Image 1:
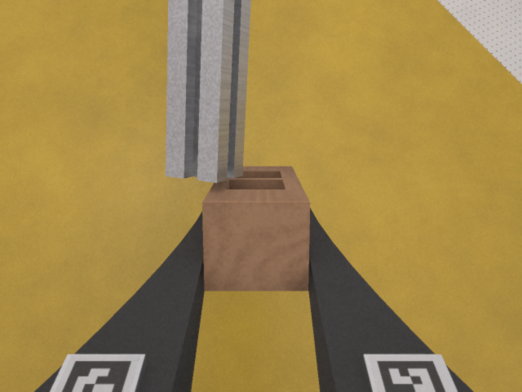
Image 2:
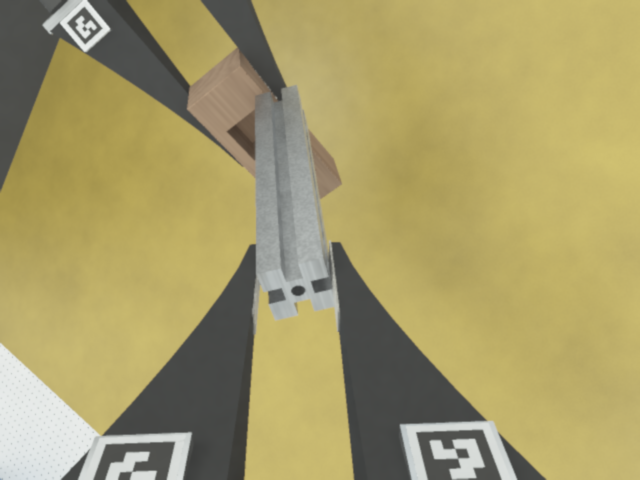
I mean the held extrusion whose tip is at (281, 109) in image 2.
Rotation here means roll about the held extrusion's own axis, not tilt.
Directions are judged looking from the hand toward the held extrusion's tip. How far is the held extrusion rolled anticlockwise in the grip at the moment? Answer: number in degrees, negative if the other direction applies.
+13.2
